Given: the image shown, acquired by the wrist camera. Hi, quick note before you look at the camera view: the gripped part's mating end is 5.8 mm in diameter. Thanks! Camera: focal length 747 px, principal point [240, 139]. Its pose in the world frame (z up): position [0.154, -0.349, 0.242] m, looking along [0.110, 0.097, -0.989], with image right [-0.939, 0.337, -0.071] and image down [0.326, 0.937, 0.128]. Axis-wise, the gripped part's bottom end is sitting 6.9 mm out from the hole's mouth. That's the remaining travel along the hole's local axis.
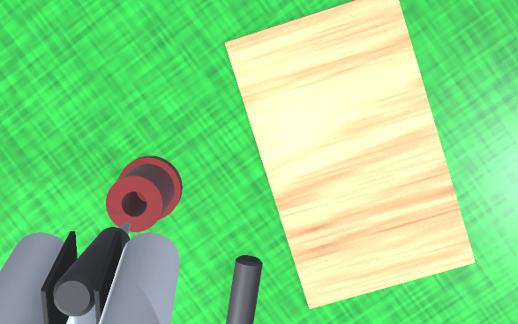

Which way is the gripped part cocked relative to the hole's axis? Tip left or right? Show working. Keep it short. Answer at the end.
Tip at [129, 223]
50 mm back along its center line: [88, 277]
If it were straight, that would be at [80, 276]
The difference has a component of 7.7 px right
At about 4.4 px/mm, that's 7.7 / 4.4 = 1.8 mm
Its back end leans asin(1.8 / 50) = 2° that way, so its tip points left
So: left
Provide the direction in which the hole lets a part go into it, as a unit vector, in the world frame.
[0.00, 0.00, -1.00]
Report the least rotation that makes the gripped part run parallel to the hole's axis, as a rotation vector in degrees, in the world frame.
[1, 2, 0]
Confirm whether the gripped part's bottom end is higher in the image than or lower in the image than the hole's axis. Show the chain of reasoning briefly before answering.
Tip at [129, 223], hole at [134, 204]
Gap along the axis ≈ 6.9 mm
Pushed straight in, it lands at [134, 217]
Its miss has a component of 13.6 px down in the image
Scale that way ≈ 3.28 px/mm
Offset = 13.6 / 3.28 = 4.1 mm
So: lower
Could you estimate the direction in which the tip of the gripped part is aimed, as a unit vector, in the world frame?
[0.03, -0.01, -1.00]
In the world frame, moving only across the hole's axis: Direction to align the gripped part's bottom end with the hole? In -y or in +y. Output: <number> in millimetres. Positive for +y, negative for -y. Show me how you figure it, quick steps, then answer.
Move right ≈ 0.0 mm, along [-0.94, 0.34, 0.00]
Move down in the image ≈ -4.1 mm, along [0.34, 0.94, 0.00]
y: 0.0 × 0.34 + -4.1 × 0.94 = -3.9 mm
So: -3.9
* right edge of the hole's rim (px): [146, 204]
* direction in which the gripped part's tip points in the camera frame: [0.04, -0.13, 0.99]
